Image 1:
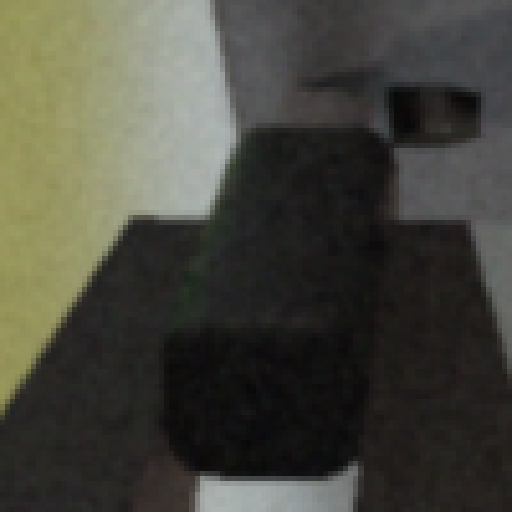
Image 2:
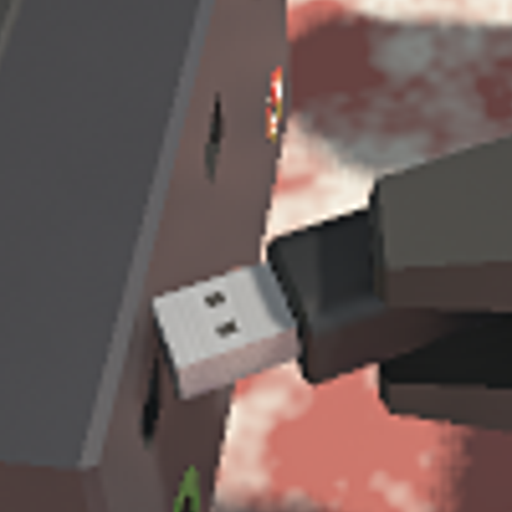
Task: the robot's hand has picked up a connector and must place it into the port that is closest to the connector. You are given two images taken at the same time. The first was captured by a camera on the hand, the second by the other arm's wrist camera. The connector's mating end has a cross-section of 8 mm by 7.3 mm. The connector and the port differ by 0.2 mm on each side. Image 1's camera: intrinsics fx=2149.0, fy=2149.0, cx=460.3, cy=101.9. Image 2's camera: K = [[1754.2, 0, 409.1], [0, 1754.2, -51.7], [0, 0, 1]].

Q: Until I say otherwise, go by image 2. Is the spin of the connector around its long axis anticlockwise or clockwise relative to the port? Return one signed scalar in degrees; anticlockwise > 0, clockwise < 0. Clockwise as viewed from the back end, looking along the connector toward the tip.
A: -1

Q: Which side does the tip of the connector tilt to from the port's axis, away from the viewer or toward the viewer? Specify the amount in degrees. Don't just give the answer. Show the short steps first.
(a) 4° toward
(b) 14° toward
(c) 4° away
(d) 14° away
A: If it were straight, the connector would be seen about 80° from end-on
It's seen about 94° from end-on
Its back end leans 94 - 80 = 14° away from the viewer, so its tip points toward the viewer
So: b

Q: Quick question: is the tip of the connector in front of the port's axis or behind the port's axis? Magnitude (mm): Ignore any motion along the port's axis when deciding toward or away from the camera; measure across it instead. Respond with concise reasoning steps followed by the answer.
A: Image 2: tip at (166, 356), port at (152, 405)
Image 1: tip at (330, 133), port at (435, 116)
Let g be the gap along the axis, d the offset away from image 2's camera, and s the offset downward in image 2
s ≈ -4.6 mm
In image 2 it looks 0.6 mm out along the axis: 0.98 g + 0.18 d = 0.6
In image 1 it looks -8.6 mm across the axis (right is positive): 0.83 d + 0.55 s = -8.6
Solving: g = 2.0 mm, d = -7.3 mm
So: 7.3 mm in front

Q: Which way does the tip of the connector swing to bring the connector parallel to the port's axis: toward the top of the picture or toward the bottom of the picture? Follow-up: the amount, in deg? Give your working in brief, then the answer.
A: Tip at (166, 356)
20 mm back along its center line: (365, 286)
If it were straight, that would be at (378, 377)
The difference has a component of 91.0 px toward the top of the picture
At about 10.82 px/mm, that's 91.0 / 10.82 = 8.4 mm
Its back end leans asin(8.4 / 20) = 25° that way, so its tip points toward the bottom of the picture
So: 25° up

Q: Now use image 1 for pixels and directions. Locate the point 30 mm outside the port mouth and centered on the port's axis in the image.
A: (425, 429)

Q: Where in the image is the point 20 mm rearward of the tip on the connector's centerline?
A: (304, 237)

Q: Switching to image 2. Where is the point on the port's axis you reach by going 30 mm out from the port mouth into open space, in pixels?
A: (461, 436)

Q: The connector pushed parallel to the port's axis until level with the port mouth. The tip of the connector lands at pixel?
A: (144, 354)

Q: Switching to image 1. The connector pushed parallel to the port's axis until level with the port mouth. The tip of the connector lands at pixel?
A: (332, 114)

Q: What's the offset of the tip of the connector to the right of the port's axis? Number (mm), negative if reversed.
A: -8.5
